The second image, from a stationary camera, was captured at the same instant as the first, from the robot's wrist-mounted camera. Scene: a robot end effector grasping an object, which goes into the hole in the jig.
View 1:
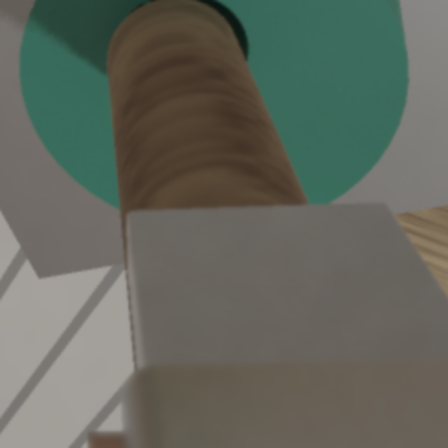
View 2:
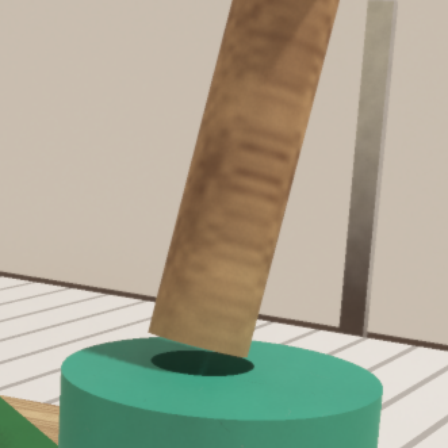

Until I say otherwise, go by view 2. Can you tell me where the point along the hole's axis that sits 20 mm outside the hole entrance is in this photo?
(207, 274)
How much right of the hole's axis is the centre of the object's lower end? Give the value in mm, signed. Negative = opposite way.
-1.3
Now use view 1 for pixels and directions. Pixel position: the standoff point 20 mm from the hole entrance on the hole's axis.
(170, 111)
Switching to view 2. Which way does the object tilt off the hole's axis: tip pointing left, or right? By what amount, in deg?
11 degrees left
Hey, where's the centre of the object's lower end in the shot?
(197, 344)
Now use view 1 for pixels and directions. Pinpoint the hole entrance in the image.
(182, 49)
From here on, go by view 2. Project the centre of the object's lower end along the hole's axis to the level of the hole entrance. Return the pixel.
(196, 362)
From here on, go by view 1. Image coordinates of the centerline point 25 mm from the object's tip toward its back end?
(186, 117)
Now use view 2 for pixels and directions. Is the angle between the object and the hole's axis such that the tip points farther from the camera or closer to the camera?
Closer
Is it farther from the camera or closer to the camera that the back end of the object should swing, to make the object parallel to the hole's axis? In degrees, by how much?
11 degrees closer
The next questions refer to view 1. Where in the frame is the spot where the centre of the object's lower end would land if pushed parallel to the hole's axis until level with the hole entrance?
(174, 48)
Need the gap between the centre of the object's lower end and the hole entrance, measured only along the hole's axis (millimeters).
4.1
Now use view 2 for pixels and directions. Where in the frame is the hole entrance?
(202, 362)
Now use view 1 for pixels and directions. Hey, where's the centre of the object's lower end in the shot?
(172, 60)
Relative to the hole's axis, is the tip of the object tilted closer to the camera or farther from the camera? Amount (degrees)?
12 degrees farther
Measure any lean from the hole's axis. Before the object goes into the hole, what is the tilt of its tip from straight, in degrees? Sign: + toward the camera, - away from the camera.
-12°
